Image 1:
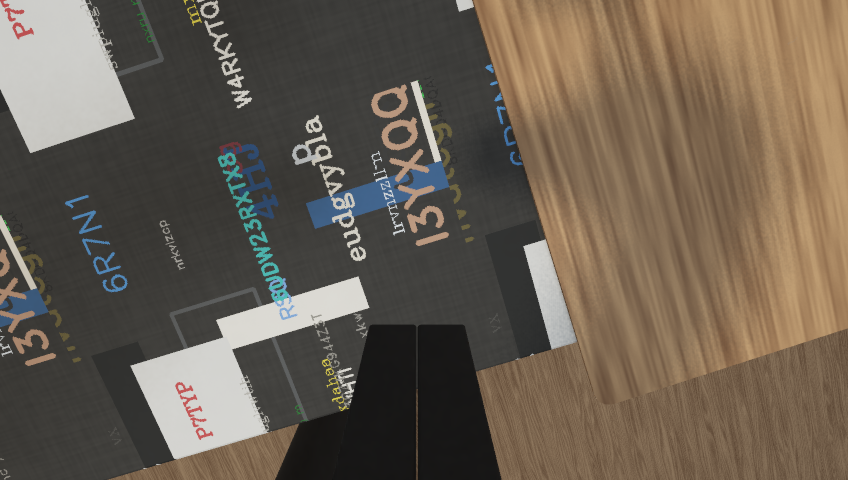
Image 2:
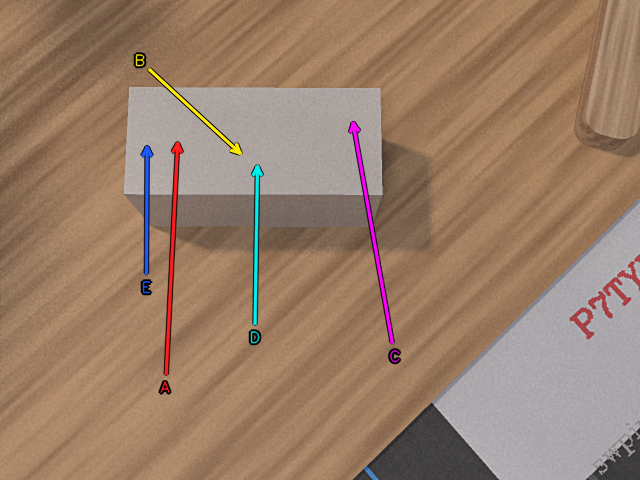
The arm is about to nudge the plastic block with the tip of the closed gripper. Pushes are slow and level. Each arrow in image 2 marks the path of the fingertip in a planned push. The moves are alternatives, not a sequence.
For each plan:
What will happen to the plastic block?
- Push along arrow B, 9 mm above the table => It slides, and turns counterclockwise by about 35° (seen from above).
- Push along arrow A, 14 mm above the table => It slides, and turns clockwise by about 45° (seen from above).
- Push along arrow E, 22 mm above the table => It slides, and turns clockwise by about 35° (seen from above).
